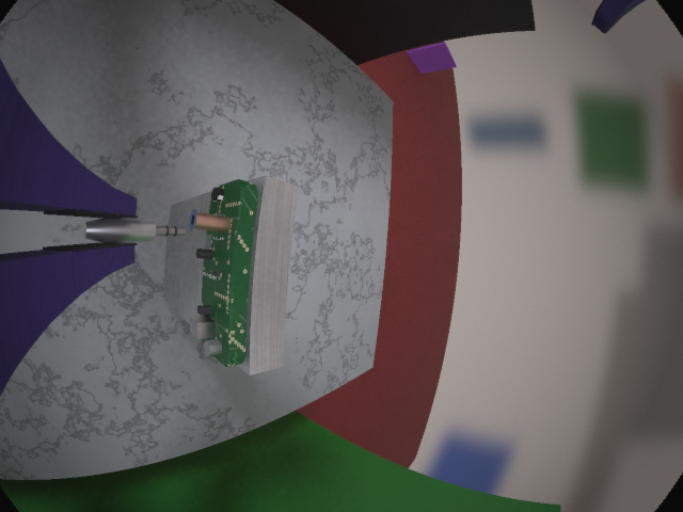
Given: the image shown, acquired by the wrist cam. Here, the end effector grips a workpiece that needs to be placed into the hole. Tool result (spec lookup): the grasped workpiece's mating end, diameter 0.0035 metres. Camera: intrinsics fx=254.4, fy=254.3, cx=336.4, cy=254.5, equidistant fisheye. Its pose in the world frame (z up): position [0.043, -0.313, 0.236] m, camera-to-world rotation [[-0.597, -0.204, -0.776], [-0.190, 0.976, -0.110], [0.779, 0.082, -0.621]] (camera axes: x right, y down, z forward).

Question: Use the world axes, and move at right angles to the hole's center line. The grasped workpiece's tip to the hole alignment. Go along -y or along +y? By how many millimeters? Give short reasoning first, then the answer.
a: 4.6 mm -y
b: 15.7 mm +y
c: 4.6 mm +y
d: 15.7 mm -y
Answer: Move toward the bottom of the picture ≈ -4.6 mm, along [-0.14, 0.99, -0.05]
Move to the far side ≈ 1.6 mm, along [0.01, -0.05, -1.00]
y: -4.6 × 0.99 + 1.6 × -0.05 = -4.6 mm
Answer: a

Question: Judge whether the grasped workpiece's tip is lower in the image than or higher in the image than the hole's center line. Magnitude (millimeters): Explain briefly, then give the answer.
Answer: Tip at [184, 231], hole at [192, 219]
Gap along the axis ≈ 3.3 mm
Pushed straight in, it lands at [192, 232]
Its miss has a component of 12.3 px toward the bottom of the picture
Scale that way ≈ 2.71 px/mm
Offset = 12.3 / 2.71 = 4.5 mm
Answer: 4.5 mm lower

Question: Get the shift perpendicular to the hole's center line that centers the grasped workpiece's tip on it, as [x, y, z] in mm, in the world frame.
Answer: [0.7, -4.6, -1.4]

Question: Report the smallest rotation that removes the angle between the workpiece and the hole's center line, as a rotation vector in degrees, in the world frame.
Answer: [-2, 16, -5]

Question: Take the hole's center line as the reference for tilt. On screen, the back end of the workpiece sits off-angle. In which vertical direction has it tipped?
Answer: Down

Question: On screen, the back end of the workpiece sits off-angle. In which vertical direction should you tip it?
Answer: Up

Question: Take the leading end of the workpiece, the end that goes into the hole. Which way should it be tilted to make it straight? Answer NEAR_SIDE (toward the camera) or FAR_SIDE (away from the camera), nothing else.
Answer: NEAR_SIDE

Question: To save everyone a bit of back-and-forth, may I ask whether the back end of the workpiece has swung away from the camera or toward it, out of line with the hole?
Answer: Toward

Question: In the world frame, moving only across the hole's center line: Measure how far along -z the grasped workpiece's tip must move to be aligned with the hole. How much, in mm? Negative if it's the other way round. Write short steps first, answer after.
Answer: Move toward the bottom of the picture ≈ -4.6 mm, along [-0.14, 0.99, -0.05]
Move to the far side ≈ 1.6 mm, along [0.01, -0.05, -1.00]
z: -4.6 × -0.05 + 1.6 × -1.0 = -1.4 mm
Answer: 1.4

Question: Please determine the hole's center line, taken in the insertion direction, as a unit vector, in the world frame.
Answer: [-0.99, -0.14, 0.00]

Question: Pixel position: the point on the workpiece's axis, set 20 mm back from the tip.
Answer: [135, 230]

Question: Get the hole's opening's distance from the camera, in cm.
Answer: 10.0 cm

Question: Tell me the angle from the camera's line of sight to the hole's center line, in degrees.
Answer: 72

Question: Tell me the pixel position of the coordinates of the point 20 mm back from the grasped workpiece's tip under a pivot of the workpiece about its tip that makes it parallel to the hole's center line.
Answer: [132, 225]
